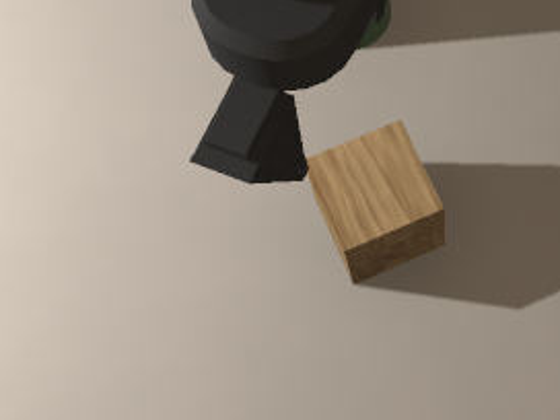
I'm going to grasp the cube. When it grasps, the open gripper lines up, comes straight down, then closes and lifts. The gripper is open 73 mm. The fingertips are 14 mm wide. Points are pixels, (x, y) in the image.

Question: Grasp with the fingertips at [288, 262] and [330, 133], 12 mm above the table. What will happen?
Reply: It slips out as the fingers close.
